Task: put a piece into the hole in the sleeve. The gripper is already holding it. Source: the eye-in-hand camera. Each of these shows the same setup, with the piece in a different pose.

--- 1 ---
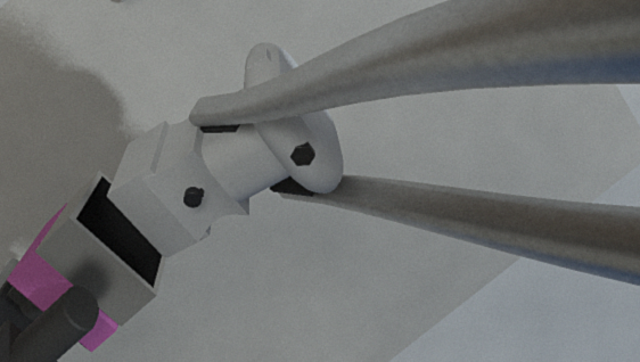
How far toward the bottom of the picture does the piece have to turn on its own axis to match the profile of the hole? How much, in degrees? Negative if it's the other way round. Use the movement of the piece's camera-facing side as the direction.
-7

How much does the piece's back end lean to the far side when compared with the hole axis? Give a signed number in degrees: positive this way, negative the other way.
-5

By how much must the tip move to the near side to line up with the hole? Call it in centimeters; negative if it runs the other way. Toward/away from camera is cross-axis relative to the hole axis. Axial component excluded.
1.0

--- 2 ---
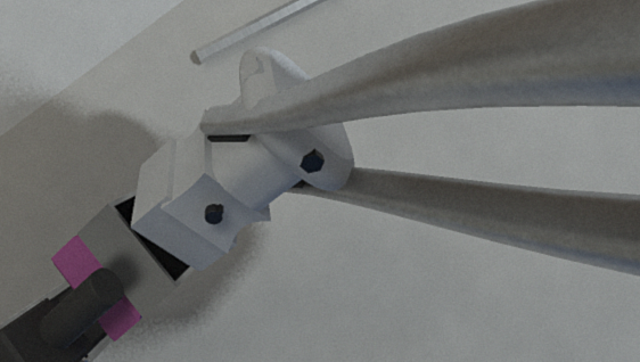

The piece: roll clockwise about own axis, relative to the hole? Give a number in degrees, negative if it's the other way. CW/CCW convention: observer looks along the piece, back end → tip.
-32

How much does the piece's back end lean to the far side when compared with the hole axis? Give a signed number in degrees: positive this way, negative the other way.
-9

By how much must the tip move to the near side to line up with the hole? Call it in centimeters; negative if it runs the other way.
-0.1

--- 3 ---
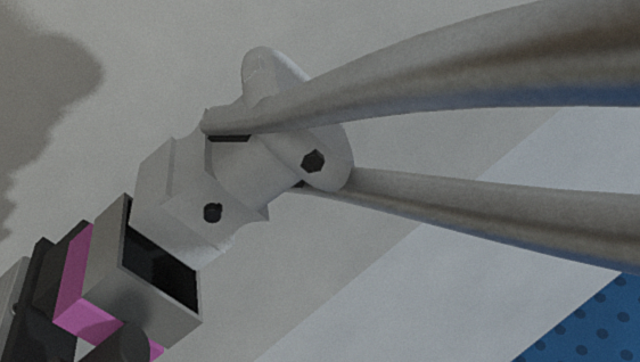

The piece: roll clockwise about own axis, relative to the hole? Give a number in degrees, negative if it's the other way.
1

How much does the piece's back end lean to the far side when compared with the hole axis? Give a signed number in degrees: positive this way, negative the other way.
-5

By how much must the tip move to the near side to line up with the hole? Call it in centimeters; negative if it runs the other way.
1.1

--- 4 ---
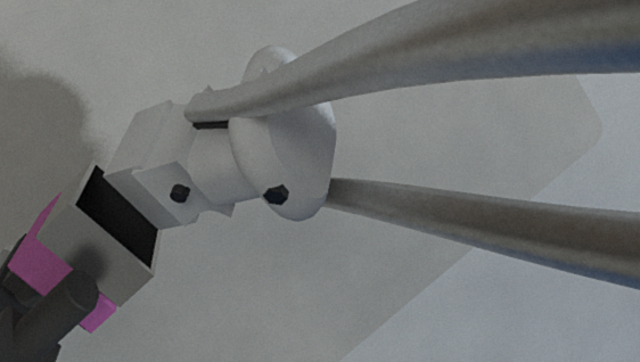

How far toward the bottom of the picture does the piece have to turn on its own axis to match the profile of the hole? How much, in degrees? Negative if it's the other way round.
-11

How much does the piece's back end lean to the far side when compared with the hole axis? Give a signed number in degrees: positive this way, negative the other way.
-25

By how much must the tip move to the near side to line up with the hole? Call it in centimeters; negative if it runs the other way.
1.3

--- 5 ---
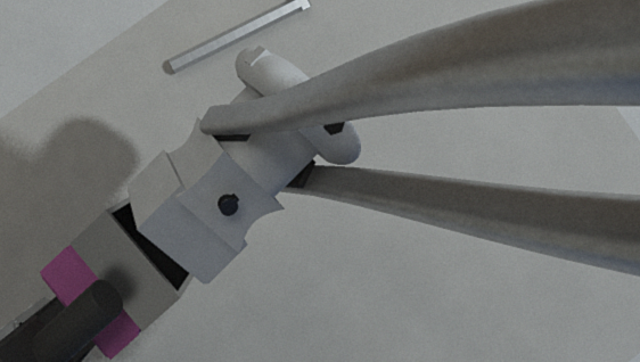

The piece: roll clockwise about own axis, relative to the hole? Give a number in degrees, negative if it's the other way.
-27

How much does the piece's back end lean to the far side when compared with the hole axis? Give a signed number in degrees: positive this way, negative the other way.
6

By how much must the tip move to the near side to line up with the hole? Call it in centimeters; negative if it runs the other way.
-0.6

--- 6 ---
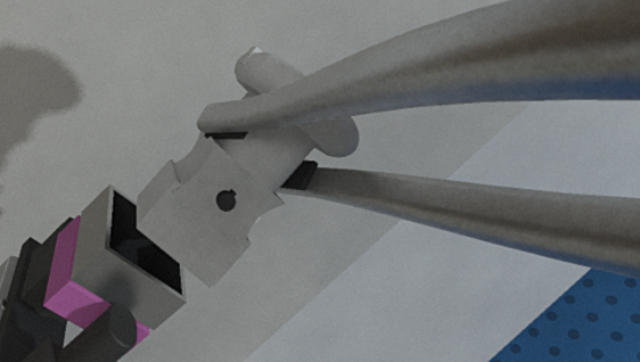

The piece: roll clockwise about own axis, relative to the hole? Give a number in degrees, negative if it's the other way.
13

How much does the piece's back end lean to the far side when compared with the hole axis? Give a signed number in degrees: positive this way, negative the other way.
13

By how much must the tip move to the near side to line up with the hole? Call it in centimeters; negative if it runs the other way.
-0.9
